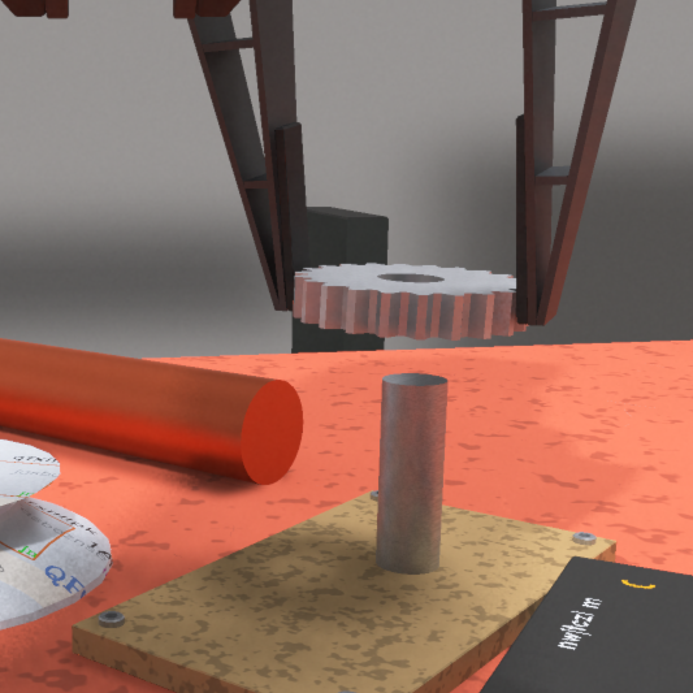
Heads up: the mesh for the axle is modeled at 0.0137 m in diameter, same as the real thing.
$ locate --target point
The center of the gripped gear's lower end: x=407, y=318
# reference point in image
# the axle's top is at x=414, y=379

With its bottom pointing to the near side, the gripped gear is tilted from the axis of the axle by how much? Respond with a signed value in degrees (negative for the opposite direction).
-1
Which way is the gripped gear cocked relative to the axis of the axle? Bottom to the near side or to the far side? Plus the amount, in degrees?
Far side, 1°
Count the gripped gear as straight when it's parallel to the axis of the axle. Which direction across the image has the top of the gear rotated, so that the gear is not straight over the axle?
Right
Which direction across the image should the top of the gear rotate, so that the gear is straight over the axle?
Left
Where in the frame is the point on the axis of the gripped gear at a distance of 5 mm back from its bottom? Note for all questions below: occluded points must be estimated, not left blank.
x=409, y=295
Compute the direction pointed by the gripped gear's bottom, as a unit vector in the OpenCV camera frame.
[-0.01, 0.97, 0.25]
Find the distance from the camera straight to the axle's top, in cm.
25.2 cm
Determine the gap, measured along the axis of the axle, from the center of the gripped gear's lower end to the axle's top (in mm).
12.6 mm
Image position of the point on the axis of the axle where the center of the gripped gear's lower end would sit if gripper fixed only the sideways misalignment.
x=417, y=320
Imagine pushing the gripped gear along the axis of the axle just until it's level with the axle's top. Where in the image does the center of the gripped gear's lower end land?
x=405, y=376
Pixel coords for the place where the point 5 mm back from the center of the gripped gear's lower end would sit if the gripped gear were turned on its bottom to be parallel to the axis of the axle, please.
x=408, y=295
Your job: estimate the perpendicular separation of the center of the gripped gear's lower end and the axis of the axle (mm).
3.7 mm
